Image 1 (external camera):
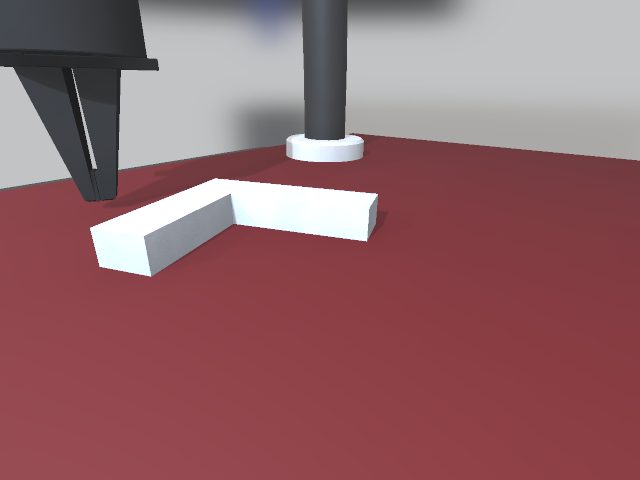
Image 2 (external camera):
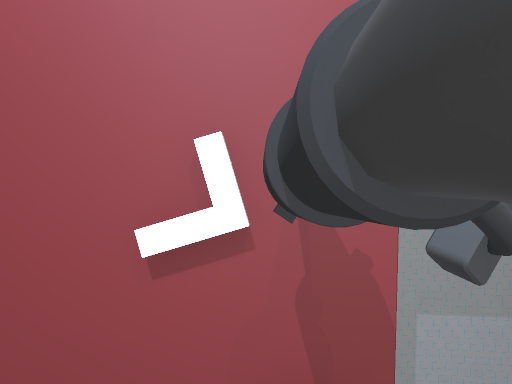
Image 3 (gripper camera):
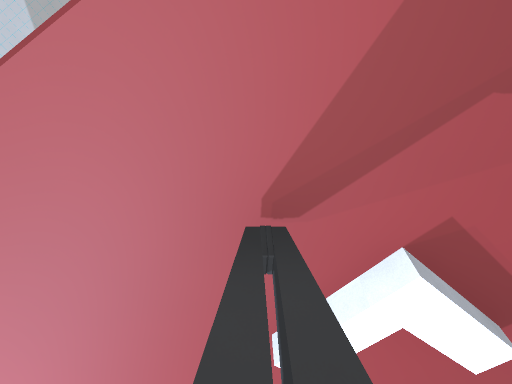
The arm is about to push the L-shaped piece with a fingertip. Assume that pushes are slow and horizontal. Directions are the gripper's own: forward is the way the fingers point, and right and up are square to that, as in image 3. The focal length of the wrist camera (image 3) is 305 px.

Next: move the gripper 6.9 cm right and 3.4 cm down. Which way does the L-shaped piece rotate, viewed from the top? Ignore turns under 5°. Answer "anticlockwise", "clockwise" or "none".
clockwise

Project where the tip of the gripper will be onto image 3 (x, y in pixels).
[397, 284]

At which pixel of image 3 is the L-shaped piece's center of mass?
[399, 323]

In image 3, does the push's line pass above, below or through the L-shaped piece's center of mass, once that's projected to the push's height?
Above it

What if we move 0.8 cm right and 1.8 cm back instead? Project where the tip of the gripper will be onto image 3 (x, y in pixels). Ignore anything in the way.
[288, 264]

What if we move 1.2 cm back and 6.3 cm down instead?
[260, 340]

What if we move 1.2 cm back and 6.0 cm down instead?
[260, 336]

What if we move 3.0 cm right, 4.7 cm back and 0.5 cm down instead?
[366, 344]
